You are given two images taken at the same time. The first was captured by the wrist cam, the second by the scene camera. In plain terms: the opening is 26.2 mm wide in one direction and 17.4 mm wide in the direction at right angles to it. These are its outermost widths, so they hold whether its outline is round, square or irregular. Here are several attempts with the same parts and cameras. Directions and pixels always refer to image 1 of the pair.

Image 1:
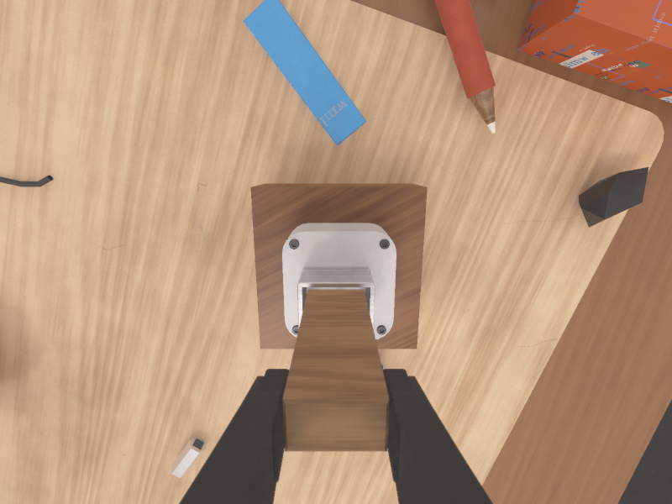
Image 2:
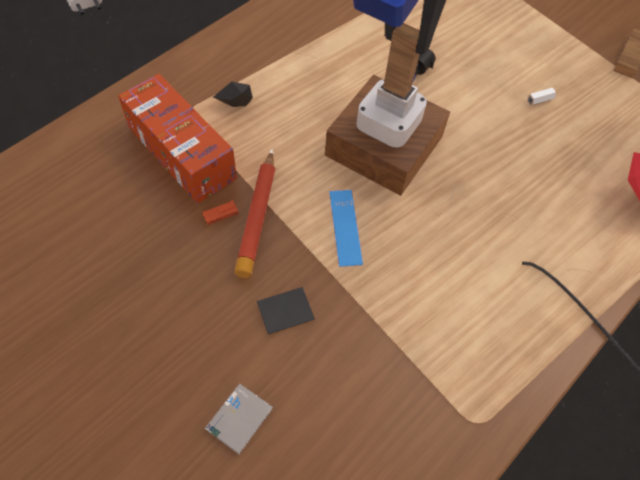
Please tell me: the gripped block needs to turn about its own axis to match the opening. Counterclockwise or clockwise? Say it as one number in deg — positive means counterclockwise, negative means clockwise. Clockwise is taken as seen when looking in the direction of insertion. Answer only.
0.0

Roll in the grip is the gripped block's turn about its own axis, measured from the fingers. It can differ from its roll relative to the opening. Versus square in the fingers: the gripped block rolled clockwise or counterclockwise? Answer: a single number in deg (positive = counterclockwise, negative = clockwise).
0.0

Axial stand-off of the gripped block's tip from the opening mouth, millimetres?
0.8 mm

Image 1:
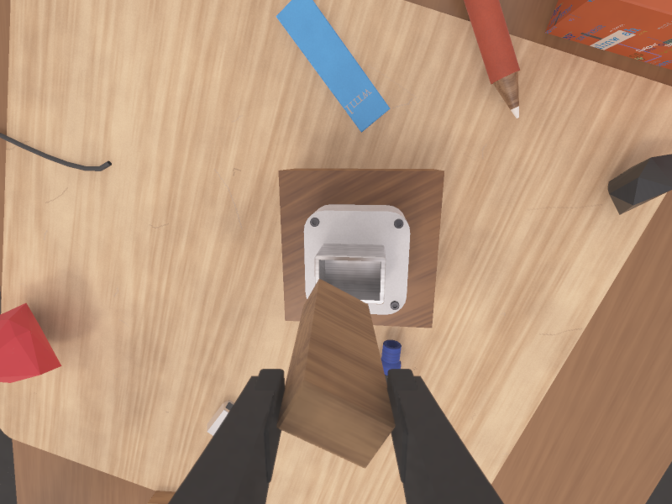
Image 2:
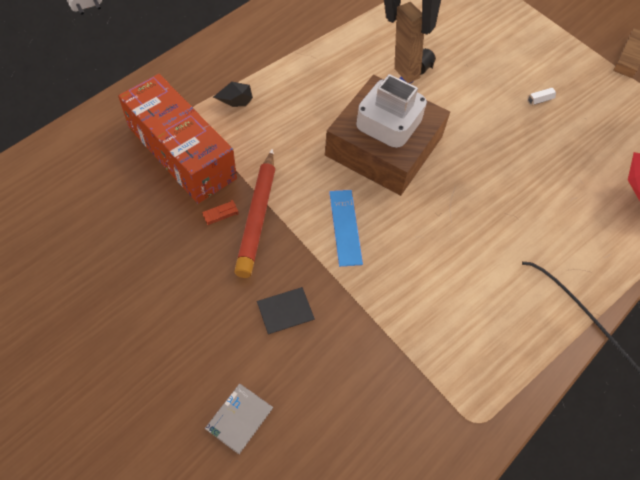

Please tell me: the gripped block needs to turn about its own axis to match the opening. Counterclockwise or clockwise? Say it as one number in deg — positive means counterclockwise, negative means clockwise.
29.2

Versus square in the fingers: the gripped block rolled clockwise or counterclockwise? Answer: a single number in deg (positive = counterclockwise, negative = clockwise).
-29.2

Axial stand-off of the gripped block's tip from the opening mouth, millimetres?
15.7 mm

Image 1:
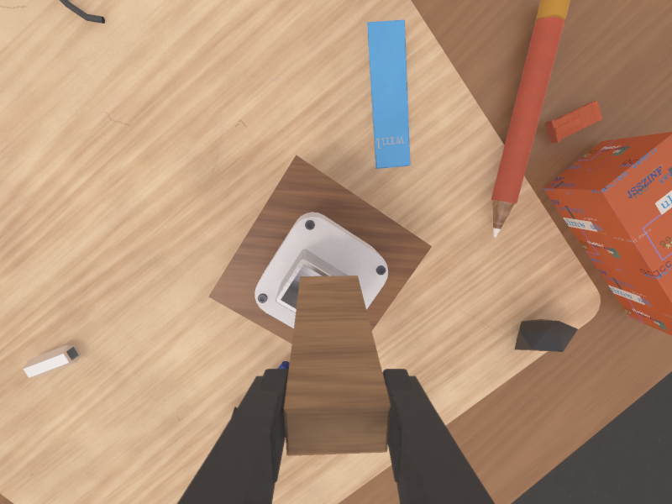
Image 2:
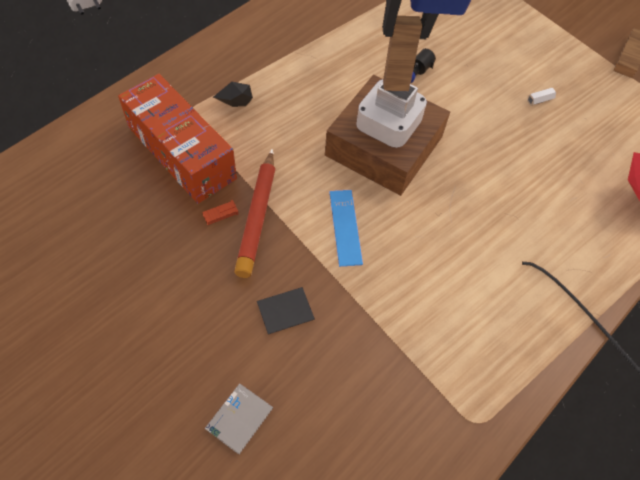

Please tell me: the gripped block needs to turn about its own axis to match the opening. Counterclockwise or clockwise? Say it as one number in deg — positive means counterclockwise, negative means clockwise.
-33.5

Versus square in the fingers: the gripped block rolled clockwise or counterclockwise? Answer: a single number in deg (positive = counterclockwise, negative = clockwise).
-0.4

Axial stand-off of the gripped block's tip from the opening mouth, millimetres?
7.8 mm

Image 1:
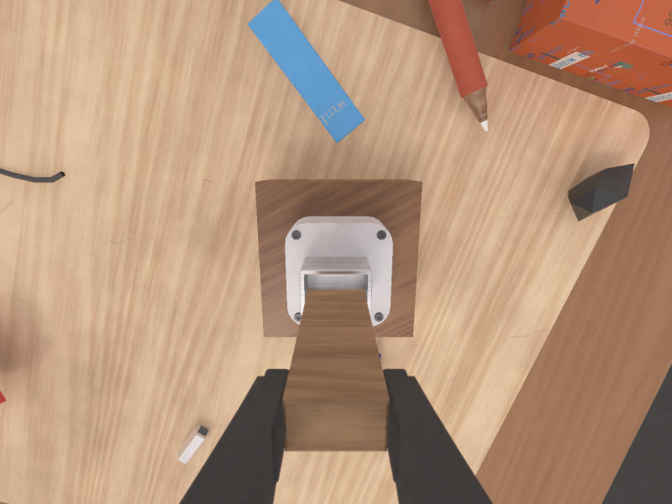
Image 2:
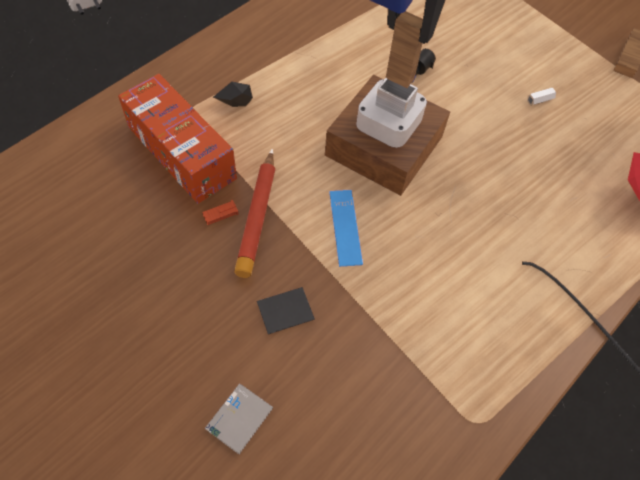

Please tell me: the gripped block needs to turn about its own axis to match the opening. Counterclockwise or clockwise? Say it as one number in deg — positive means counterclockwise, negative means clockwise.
0.0

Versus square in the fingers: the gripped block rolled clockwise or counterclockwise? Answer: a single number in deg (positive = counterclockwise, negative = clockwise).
0.0

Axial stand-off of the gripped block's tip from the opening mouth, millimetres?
10.6 mm

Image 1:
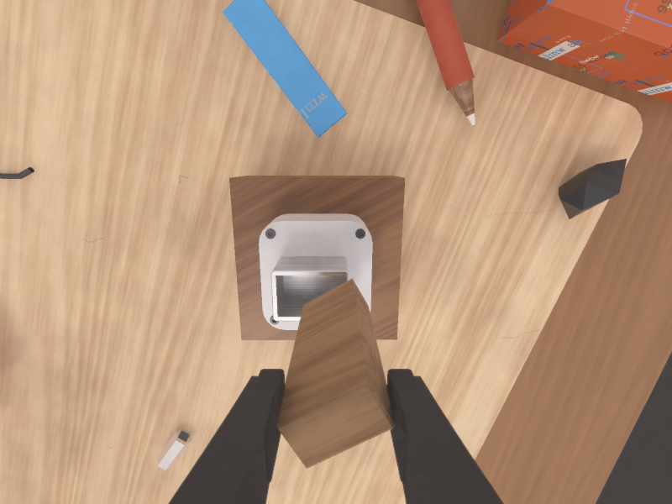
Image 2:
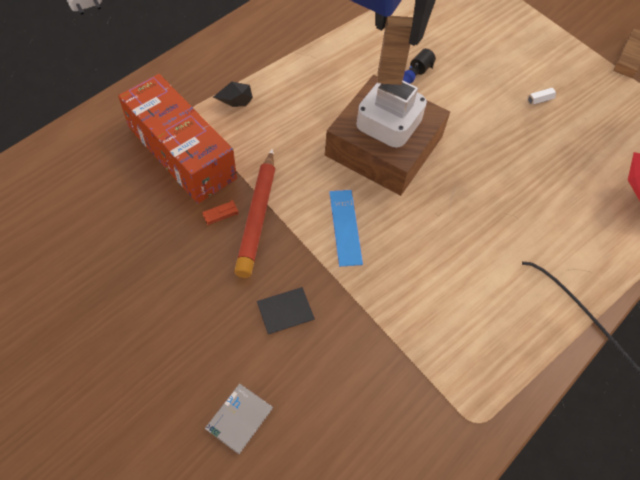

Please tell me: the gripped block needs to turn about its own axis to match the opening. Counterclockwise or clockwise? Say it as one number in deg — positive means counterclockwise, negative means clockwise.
-29.6

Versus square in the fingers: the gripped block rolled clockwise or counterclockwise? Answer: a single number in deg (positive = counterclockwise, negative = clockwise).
29.6

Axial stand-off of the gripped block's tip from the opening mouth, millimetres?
2.9 mm
